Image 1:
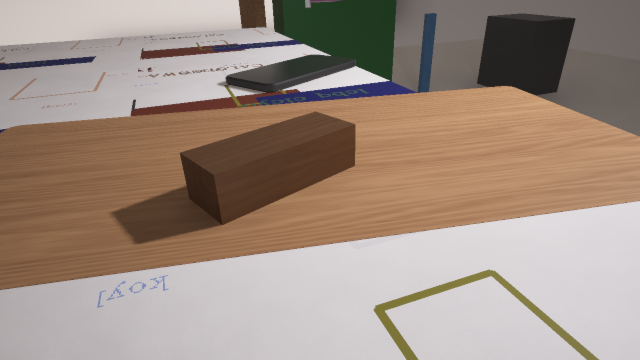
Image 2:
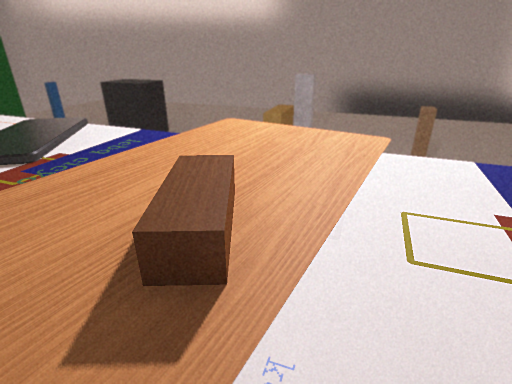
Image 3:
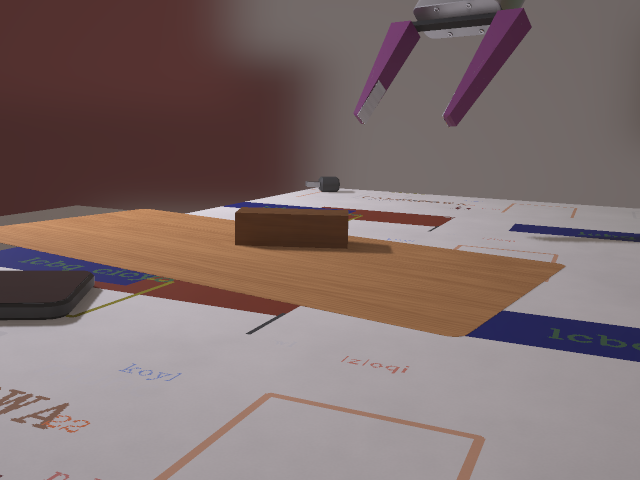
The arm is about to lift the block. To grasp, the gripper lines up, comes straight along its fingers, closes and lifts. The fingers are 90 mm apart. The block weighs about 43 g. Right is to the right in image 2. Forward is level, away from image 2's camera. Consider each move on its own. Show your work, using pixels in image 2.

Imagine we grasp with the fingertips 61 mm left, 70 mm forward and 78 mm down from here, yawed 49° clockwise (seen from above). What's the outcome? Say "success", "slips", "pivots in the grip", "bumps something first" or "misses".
Open fingertips: (99, 208) and (297, 210)
Their height above the table: 18 mm
Way in: clear.
The fingers overlap it by 14 mm from their tips.
Width at the pads: 33 mm
Once gripped, the pads press on it head-on.
Weight: about 43 g
Center of mass: (198, 206)
The pads can hold that.
Answer: success

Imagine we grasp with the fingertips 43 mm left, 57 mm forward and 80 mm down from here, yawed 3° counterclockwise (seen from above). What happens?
Open fingertips: (138, 284) and (295, 191)
Their height above the table: 17 mm
Way in: clear.
The fingers overlap it by 10 mm from their tips.
They only catch its edge, so the first finger pushes it aside.
Answer: A finger catches its edge, and pushes it aside.

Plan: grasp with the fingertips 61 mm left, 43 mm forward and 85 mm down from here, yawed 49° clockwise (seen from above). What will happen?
Open fingertips: (71, 257) and (304, 261)
Their height above the table: 11 mm
Way in: clear.
The fingers overlap it by 12 mm from their tips.
Width at the pads: 32 mm
Once gripped, the pads press on it head-on.
Weight: about 43 g
Center of mass: (198, 206)
The pads can hold that.
Answer: It's held firmly, and lifts cleanly.

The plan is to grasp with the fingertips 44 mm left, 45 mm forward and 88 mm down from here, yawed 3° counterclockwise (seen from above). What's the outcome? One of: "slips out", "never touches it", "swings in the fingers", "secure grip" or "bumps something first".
Open fingertips: (123, 336) and (294, 217)
Their height above the table: 9 mm
Way in: clear.
The fingers overlap it by 8 mm from their tips.
They meet a corner or a slope.
That's too steep for friction to hold.
Answer: slips out
